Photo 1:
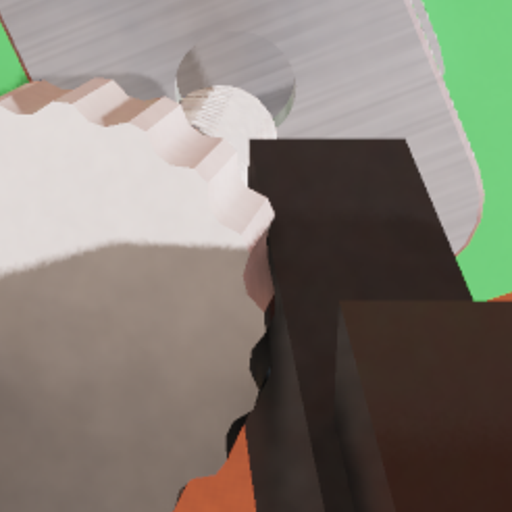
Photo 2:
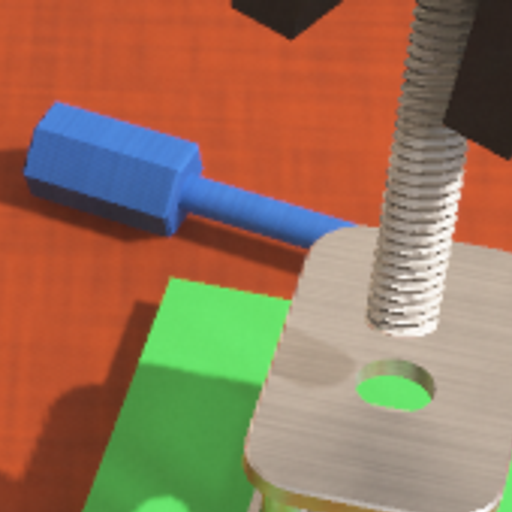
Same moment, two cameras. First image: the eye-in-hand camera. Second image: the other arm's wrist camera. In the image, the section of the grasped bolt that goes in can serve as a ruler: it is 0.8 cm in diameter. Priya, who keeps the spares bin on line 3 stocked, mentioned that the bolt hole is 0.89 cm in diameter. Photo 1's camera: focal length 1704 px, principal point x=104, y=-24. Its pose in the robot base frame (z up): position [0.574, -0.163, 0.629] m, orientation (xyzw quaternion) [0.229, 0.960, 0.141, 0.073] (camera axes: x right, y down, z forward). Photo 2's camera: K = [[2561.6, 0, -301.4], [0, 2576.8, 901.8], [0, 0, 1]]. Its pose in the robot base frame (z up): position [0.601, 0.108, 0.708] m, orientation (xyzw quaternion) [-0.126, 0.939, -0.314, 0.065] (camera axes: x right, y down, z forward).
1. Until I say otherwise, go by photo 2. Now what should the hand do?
Swing the grasped bolt's tail end 2.8° to the right and 15.7° nearer to the camera, pivoting on its leading end. Shift the grasped bolt 1.0 mm to the right. Then guide it straight in.
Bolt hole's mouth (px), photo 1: x=235, y=87
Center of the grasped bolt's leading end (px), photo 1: x=222, y=140
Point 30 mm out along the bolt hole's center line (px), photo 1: x=233, y=282
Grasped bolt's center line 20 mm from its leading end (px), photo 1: x=163, y=200
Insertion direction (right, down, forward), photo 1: [0.08, -0.30, 0.95]
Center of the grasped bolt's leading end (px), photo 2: x=399, y=323
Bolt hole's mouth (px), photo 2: x=395, y=385
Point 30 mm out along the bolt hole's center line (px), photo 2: x=446, y=159
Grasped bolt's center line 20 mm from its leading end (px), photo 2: x=430, y=143
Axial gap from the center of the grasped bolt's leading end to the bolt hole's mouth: 8.6 mm
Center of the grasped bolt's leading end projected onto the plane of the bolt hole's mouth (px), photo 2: x=386, y=384
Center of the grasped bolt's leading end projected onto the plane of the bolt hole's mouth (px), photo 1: x=223, y=94
